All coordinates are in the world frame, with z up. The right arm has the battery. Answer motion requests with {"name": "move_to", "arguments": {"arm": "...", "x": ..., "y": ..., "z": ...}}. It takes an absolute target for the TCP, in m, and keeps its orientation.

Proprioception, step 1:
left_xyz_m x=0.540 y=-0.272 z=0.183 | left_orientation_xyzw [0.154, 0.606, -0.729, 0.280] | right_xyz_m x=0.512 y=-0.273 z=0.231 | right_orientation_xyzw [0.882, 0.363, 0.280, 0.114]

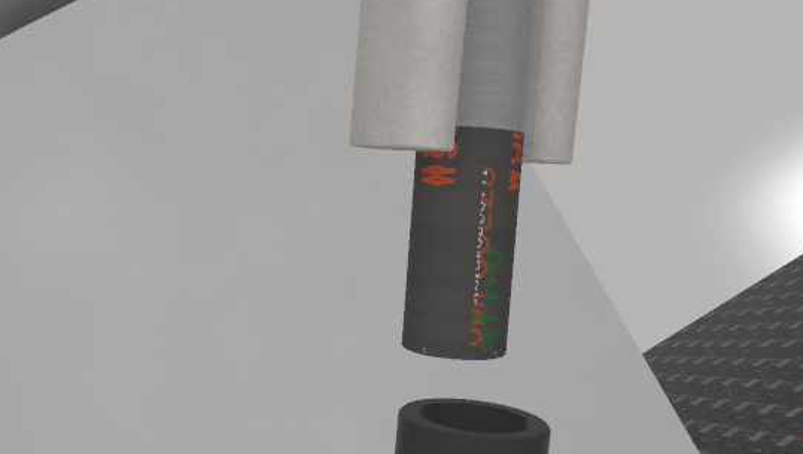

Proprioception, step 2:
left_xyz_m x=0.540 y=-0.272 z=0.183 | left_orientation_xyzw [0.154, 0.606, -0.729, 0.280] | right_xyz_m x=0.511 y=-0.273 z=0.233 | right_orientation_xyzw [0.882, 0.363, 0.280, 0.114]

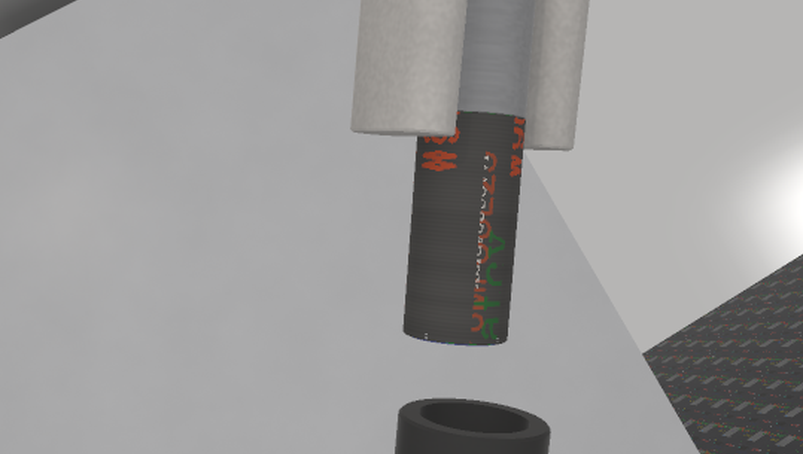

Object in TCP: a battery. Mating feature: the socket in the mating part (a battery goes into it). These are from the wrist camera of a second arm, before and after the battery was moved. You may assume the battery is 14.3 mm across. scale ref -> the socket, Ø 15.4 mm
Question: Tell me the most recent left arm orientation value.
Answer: [0.154, 0.606, -0.729, 0.280]
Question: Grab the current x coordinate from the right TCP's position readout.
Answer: 0.511
